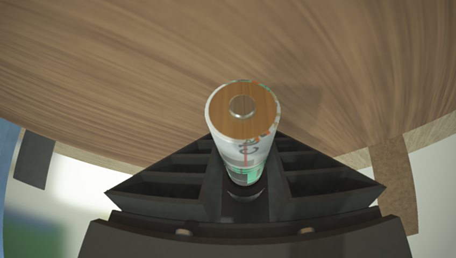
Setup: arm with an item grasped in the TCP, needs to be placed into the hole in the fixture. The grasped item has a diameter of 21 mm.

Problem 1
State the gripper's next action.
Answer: It's lined up and straight, so push it straight in.
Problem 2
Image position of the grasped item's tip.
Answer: (245, 169)
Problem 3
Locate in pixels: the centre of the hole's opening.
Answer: (244, 171)
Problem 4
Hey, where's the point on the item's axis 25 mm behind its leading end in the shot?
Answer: (244, 157)
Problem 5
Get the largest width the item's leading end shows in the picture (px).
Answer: 34
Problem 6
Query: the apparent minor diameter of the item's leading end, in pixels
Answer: 32
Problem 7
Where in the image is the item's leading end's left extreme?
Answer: (228, 169)
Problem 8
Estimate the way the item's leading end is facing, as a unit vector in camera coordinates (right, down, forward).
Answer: [0.10, 0.44, 0.89]
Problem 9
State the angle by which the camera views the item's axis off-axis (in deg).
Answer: 14
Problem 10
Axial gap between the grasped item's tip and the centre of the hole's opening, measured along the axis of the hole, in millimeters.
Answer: Hard to tell when looking along the axis: roughly 5 to 18 mm. A look from the side would help.
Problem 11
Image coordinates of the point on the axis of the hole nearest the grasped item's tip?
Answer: (244, 169)
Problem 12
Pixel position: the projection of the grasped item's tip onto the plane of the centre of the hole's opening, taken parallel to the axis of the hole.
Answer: (245, 171)
